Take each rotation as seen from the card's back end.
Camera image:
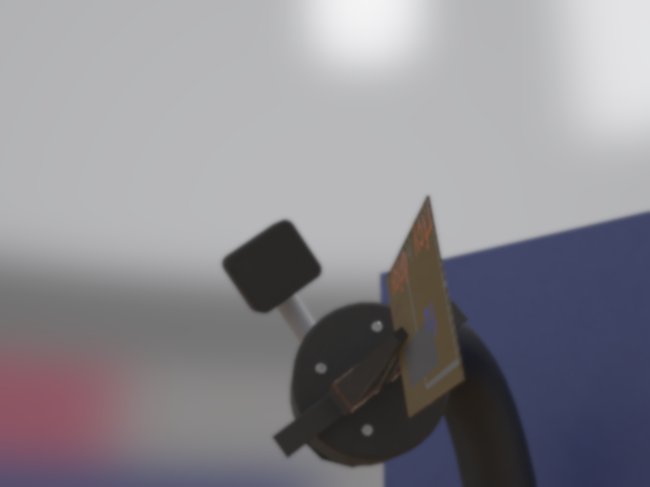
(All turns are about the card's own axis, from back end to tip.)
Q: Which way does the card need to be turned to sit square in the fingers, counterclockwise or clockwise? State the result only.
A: Clockwise
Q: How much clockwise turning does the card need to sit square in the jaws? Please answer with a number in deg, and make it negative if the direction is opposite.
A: 29
